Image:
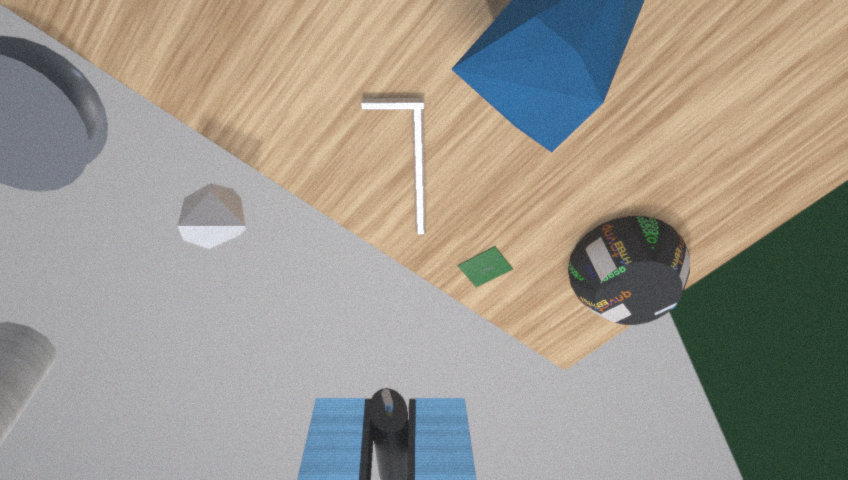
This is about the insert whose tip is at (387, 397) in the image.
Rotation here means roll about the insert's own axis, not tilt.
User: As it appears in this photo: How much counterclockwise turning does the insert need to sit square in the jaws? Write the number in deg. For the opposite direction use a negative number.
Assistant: -17
